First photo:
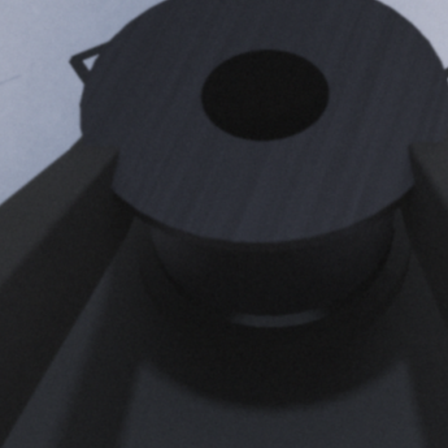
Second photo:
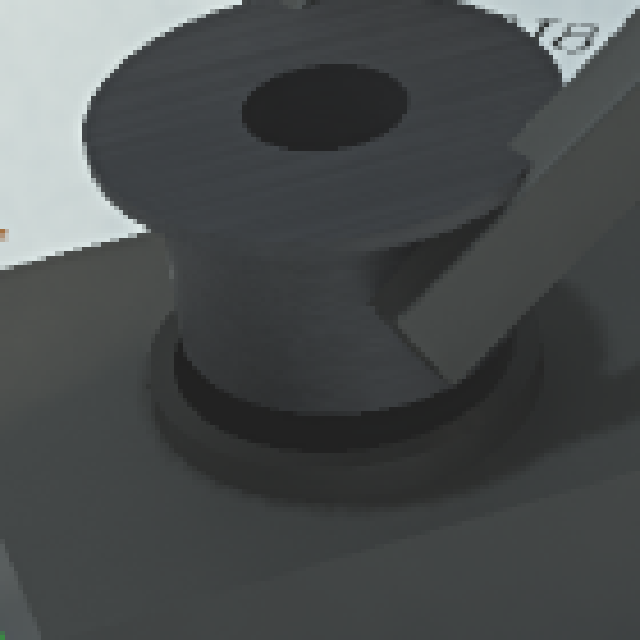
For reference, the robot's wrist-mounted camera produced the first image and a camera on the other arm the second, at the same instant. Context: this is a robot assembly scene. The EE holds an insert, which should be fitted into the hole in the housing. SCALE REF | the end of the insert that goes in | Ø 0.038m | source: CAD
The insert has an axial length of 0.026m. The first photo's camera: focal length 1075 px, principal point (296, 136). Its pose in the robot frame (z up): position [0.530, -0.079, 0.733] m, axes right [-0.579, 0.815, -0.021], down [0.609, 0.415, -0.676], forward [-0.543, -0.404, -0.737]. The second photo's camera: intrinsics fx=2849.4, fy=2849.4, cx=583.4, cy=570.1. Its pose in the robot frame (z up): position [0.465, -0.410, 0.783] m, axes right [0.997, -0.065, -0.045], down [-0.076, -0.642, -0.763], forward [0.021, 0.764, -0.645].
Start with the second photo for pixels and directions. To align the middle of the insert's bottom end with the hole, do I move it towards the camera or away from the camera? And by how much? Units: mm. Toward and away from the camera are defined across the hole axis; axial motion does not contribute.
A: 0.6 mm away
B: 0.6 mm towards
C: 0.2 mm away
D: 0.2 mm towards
B

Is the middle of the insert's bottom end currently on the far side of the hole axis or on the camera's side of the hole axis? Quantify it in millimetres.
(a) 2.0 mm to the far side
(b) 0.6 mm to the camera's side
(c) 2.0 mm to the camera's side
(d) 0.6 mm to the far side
d
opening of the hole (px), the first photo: (273, 223)
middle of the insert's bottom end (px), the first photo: (272, 213)
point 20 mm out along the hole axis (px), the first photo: (268, 139)
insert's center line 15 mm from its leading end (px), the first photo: (268, 149)
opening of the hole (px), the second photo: (344, 347)
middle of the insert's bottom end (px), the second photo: (349, 312)
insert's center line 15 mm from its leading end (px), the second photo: (335, 198)
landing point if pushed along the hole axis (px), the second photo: (353, 343)
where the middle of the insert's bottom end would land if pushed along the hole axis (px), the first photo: (273, 229)
